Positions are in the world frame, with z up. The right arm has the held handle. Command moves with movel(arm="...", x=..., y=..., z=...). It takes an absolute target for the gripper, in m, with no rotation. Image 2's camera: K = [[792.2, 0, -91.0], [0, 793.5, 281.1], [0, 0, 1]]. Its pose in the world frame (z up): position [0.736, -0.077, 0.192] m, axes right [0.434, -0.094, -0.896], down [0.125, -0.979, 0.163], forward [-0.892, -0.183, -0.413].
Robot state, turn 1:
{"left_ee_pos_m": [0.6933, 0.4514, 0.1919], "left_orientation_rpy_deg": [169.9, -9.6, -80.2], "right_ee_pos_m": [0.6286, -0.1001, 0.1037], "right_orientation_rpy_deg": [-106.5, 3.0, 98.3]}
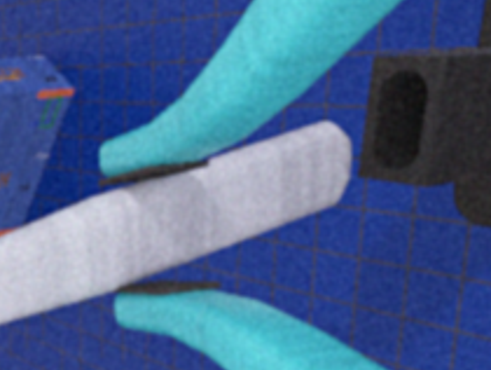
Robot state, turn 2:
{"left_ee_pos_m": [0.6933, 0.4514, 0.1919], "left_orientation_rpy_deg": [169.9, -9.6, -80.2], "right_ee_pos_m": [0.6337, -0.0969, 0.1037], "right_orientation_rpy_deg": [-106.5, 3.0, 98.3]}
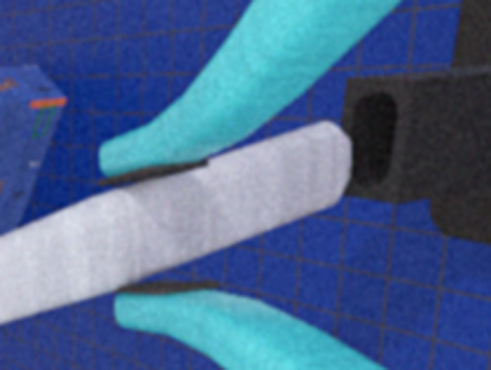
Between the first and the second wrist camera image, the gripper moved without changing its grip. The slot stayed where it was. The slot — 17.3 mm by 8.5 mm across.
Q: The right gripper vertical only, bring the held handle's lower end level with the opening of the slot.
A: movel(arm="right", x=0.6337, y=-0.0969, z=0.1007)

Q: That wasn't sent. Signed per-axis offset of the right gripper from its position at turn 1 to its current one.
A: [0.0051, 0.0032, 0.0000]

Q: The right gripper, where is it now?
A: [0.6337, -0.0969, 0.1037]
